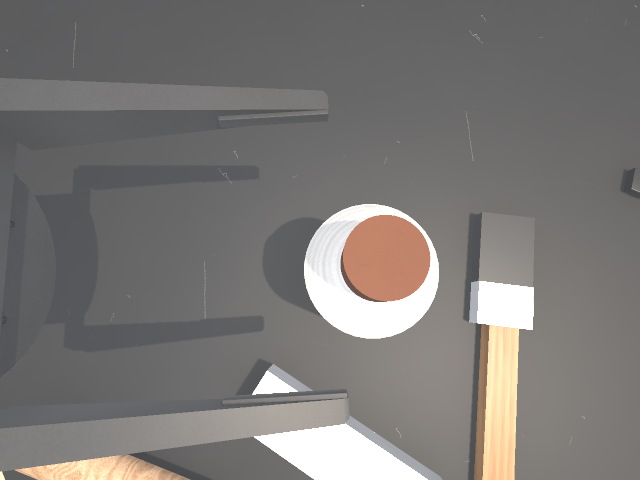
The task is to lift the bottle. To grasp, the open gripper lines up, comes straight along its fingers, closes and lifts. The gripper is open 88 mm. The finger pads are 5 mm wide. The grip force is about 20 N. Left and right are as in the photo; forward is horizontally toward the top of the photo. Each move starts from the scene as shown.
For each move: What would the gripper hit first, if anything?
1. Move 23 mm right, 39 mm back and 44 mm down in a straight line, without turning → The bottle
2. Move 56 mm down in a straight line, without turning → Nothing
